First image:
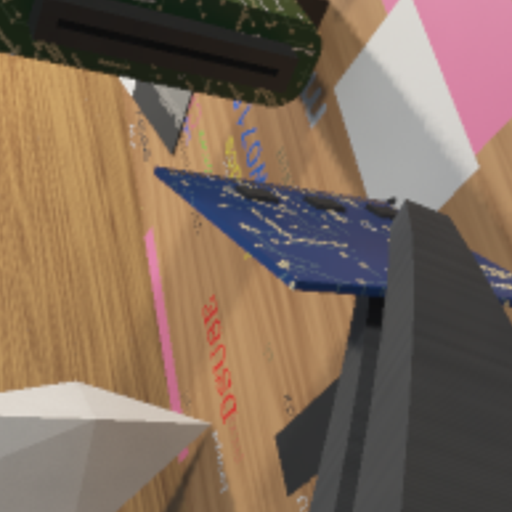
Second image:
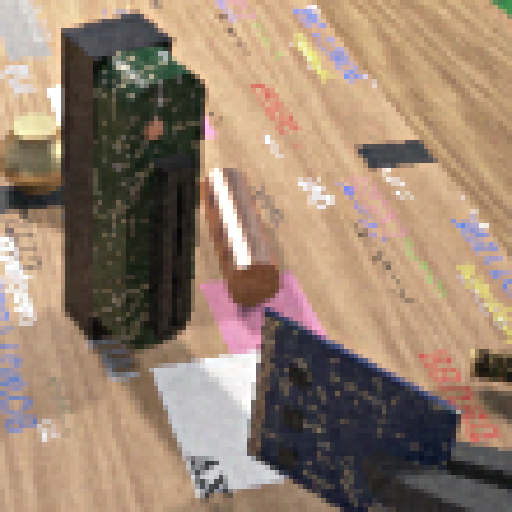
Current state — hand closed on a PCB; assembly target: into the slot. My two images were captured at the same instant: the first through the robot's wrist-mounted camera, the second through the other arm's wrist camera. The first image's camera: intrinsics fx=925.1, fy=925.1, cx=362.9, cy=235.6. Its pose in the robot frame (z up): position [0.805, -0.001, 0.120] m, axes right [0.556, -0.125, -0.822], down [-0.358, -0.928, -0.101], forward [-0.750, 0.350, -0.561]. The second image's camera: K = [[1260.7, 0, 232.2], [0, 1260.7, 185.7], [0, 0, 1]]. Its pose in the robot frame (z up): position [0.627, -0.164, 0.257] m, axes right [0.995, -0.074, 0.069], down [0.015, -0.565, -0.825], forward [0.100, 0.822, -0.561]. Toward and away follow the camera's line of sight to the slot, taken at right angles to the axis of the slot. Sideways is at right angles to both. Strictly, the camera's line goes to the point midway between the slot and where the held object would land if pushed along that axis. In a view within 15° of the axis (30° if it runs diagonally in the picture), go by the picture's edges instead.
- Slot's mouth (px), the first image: [175, 49]
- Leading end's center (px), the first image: [277, 188]
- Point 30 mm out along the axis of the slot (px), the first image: [214, 124]
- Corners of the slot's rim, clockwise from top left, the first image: [59, 18], [278, 69], [275, 76], [56, 27]
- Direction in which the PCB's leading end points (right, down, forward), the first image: [-0.52, -0.33, 0.79]
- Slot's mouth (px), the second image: [177, 255]
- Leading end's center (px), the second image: [255, 383]
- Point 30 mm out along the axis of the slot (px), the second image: [239, 317]
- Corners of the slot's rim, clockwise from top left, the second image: [178, 181], [184, 179], [176, 324], [170, 326]
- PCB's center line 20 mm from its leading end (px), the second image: [321, 420]
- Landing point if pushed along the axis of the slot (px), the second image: [164, 289]
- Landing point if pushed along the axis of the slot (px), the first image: [213, 73]

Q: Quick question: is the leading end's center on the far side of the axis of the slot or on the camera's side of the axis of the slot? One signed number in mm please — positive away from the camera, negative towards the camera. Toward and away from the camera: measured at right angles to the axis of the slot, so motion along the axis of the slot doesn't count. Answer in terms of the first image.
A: 9.8

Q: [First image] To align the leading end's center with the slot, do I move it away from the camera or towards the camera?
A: Towards

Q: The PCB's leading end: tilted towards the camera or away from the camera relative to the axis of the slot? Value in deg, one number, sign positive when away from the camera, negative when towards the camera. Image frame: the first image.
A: 13

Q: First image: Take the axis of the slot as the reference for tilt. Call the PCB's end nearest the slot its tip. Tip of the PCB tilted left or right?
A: Left

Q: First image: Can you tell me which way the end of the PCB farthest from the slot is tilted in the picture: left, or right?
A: Right

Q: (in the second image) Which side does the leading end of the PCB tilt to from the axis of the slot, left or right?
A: Left

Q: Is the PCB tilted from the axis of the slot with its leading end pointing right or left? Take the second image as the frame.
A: Left
